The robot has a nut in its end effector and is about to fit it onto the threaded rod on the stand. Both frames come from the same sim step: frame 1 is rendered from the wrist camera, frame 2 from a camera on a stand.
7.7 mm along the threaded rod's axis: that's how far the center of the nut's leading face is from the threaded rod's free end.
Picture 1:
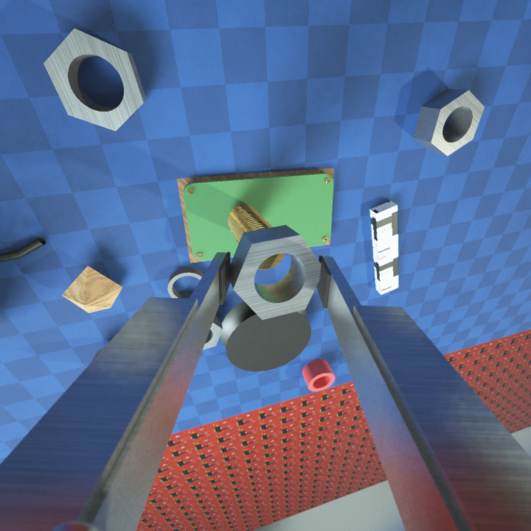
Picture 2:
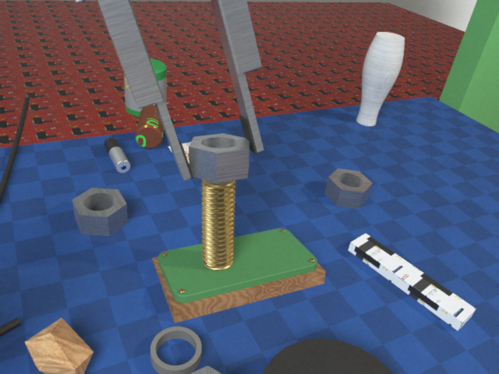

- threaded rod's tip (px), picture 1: (266, 251)
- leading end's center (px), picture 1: (268, 263)
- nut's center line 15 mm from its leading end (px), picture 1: (277, 274)
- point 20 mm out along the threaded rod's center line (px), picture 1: (276, 265)
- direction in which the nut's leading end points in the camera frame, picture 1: [-0.27, -0.34, 0.90]
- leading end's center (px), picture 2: (220, 171)
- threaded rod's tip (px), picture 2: (218, 179)
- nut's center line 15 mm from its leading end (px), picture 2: (220, 150)
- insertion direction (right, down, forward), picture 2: [-0.04, 0.90, 0.43]
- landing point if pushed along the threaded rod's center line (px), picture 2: (219, 181)
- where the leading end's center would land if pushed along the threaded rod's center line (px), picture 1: (265, 258)

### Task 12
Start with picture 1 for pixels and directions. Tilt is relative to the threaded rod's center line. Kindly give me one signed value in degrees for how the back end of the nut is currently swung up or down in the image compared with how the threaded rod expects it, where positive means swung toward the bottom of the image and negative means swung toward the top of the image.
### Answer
-3°

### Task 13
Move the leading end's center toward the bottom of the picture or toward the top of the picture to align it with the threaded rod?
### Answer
up

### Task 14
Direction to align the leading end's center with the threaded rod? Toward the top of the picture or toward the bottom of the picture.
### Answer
up

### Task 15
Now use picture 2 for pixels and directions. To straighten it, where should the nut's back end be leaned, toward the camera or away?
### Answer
It should be leaned toward the camera.

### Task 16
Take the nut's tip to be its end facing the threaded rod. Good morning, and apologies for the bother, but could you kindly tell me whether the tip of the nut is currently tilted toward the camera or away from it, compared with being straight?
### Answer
Toward
